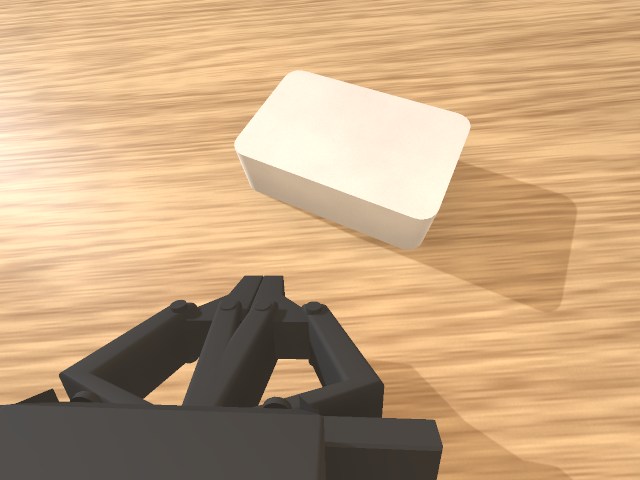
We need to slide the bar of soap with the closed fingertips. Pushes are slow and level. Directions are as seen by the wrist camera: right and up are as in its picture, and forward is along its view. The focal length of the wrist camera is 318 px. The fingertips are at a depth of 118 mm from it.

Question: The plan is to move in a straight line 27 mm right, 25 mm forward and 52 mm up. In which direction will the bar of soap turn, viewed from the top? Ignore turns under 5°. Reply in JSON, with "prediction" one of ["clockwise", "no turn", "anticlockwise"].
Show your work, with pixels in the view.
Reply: The push goes from (265, 291) to (333, 166).
In the view, it goes mostly up.
The center of mass is at (350, 154). Projected to the push's height, it's at (350, 144).
The push's line passes through the center of mass.
Pushing up, through the center of mass, slides it with almost no turn.
Answer: {"prediction": "no turn"}
